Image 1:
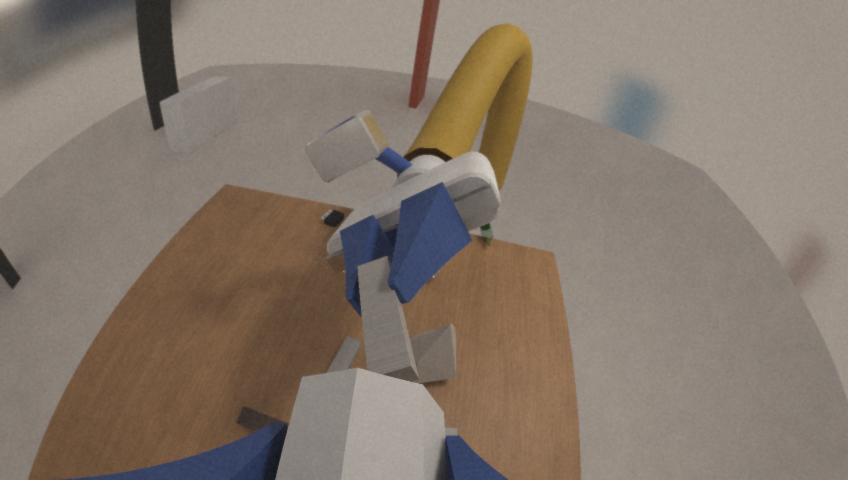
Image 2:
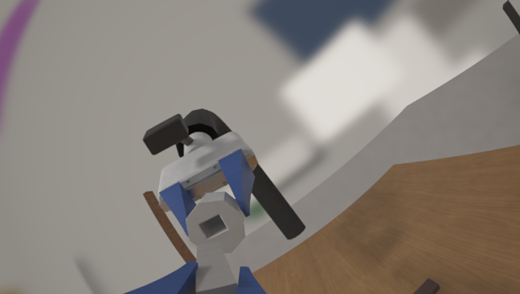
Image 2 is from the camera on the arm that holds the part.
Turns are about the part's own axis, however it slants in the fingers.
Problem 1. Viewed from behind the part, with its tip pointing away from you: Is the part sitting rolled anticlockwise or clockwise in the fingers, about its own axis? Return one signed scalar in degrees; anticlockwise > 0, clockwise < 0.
15.0
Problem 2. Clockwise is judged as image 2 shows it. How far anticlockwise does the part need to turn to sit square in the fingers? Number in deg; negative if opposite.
-15.0
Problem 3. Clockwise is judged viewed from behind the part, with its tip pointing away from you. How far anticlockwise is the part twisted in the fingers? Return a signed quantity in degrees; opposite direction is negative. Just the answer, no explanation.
15.0
